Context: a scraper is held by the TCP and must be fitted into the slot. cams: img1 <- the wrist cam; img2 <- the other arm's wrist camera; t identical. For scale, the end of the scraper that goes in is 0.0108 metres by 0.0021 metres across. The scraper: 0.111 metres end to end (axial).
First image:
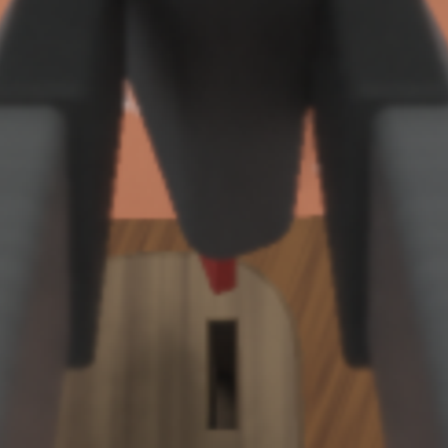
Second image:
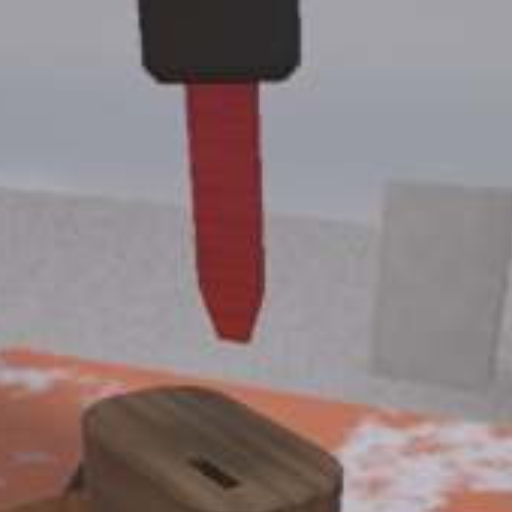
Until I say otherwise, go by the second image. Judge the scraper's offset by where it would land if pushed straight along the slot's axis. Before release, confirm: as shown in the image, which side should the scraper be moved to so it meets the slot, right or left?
Left
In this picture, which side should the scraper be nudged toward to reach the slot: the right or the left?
It should be nudged toward the left.
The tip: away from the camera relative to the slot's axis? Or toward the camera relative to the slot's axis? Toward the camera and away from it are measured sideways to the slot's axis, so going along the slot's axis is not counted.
toward
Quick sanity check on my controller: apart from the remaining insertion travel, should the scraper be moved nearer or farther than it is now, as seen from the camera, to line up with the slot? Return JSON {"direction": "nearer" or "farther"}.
{"direction": "farther"}
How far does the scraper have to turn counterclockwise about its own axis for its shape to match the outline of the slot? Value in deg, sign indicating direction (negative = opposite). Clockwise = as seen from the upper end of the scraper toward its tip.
-20
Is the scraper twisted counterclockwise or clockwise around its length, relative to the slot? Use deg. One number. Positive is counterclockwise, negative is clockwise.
20
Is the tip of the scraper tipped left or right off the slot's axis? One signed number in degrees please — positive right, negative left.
4
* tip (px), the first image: (207, 265)
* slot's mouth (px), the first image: (222, 373)
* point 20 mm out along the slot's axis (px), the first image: (213, 317)
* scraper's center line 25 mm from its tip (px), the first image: (207, 181)
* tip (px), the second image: (233, 340)
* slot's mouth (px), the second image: (214, 472)
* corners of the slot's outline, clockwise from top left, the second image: (187, 461), (203, 456), (244, 483), (226, 488)
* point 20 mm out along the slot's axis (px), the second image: (215, 356)
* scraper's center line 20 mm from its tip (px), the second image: (226, 203)
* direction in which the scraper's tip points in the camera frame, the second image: [0.03, 0.91, 0.42]
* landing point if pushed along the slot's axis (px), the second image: (231, 481)
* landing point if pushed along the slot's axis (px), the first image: (218, 335)
